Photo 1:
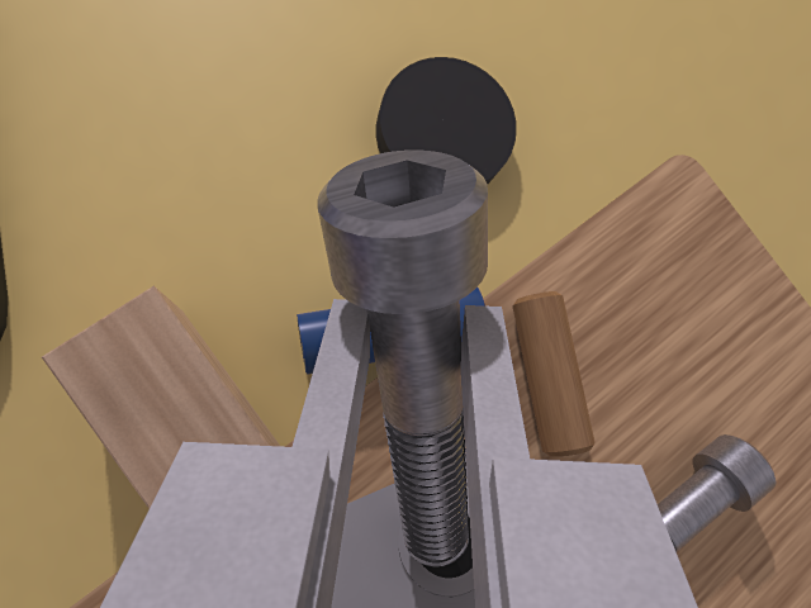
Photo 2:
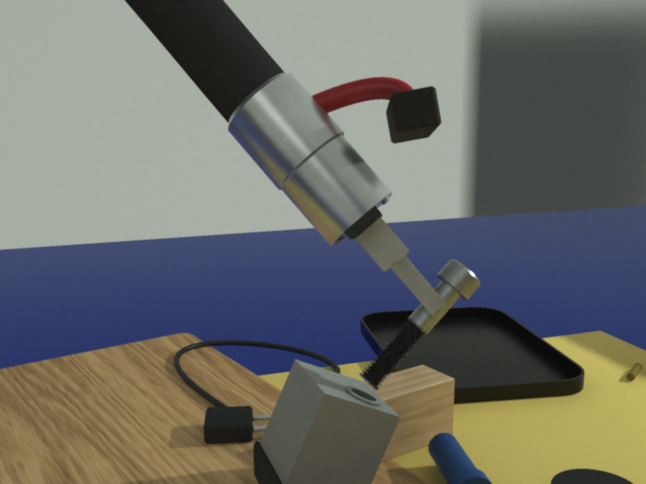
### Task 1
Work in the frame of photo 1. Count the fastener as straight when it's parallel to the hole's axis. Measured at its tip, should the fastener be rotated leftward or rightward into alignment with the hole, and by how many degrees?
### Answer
Leftward, 5°
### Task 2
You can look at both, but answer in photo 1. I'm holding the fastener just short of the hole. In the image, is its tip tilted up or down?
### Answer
Down
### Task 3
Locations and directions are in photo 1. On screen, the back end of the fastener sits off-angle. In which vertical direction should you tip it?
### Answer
Down
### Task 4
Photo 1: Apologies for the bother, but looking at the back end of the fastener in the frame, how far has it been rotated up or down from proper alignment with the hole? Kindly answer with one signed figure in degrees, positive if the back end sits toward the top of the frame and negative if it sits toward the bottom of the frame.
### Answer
+19°
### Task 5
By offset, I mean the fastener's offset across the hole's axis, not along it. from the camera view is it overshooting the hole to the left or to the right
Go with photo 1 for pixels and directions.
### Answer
to the left
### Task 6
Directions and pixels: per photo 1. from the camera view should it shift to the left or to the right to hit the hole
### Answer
to the right
